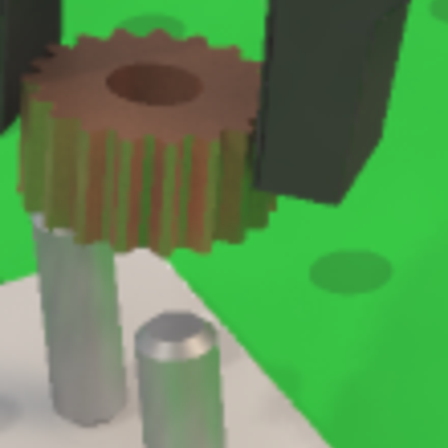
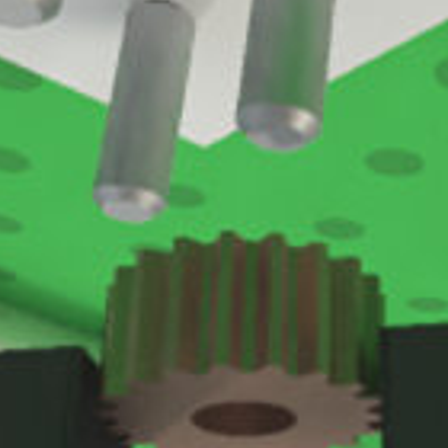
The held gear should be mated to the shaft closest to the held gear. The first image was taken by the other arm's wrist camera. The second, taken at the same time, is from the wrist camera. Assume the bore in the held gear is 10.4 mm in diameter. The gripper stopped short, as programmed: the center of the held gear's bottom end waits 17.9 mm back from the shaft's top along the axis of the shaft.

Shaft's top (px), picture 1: (174, 326)
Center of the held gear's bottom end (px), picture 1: (147, 194)
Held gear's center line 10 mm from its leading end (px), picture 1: (153, 112)
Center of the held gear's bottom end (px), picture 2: (248, 297)
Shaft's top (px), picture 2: (276, 137)
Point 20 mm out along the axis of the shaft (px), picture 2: (255, 311)
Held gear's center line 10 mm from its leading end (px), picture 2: (245, 388)
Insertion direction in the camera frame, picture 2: [0.06, -0.92, 0.39]
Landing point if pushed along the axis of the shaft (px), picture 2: (268, 144)
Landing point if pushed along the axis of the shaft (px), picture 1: (160, 332)
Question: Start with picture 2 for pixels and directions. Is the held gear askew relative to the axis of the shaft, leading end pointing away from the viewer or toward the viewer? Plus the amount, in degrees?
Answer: Away, 7 degrees
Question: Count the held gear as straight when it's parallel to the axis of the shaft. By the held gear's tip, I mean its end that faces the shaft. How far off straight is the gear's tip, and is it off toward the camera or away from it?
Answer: 7°, away from the camera
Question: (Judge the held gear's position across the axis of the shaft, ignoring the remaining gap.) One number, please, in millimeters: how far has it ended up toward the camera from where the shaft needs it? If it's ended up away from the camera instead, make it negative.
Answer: -1.8 mm
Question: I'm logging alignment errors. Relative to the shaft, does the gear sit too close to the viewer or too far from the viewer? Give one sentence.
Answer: It sits too far from the viewer.
